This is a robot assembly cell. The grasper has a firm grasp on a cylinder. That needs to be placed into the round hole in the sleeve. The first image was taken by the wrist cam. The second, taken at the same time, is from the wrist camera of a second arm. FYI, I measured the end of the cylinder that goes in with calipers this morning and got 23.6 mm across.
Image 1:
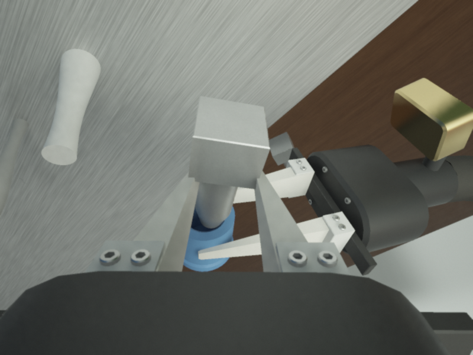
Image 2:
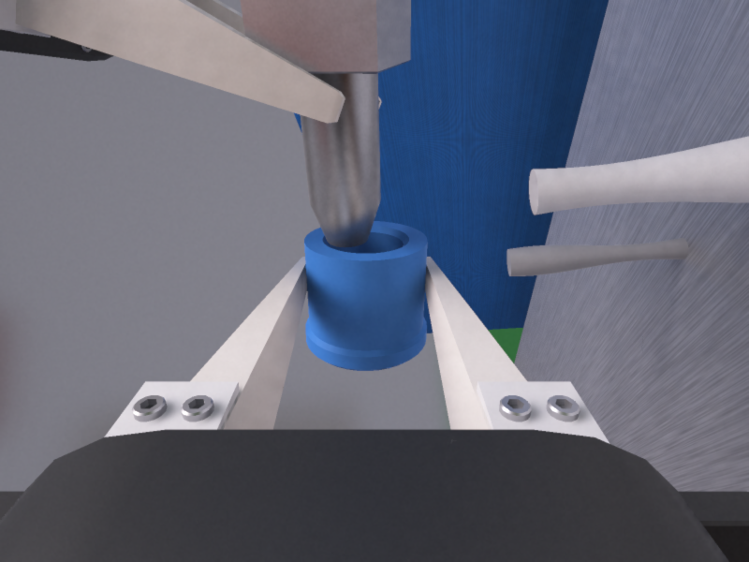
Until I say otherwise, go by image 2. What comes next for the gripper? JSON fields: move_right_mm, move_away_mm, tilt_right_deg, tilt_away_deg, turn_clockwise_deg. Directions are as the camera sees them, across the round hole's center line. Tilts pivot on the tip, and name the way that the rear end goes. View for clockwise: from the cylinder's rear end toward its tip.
{"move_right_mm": 6.4, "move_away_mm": 2.8, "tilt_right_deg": 2, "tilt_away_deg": 6, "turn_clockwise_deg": 0}

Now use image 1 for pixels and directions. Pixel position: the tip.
[210, 219]

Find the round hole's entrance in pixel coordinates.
[204, 214]

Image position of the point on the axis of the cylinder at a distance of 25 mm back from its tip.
[215, 196]

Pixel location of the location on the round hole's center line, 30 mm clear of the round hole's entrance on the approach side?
[204, 184]

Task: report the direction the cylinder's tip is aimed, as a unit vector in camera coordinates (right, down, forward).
[-0.19, 0.70, 0.69]

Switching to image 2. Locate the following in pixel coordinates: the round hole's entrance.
[366, 238]

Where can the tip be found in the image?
[347, 238]

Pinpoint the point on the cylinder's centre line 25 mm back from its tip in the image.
[343, 166]

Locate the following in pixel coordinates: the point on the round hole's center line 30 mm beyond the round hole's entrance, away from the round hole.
[365, 150]

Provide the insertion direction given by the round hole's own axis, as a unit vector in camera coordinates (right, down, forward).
[0.00, 0.92, 0.40]

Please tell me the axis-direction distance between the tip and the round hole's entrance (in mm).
0.9

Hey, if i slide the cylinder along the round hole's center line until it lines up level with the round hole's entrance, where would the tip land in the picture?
[347, 241]

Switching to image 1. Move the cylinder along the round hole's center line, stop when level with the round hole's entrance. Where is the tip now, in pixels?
[210, 220]

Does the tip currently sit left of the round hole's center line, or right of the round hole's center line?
right
